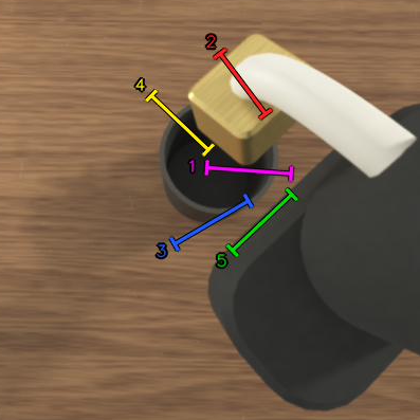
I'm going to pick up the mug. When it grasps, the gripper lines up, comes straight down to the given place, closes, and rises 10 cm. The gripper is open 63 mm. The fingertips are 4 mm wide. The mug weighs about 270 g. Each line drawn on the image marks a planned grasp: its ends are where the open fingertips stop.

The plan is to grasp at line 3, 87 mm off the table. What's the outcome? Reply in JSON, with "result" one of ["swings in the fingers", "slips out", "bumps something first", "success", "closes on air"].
{"result": "bumps something first"}
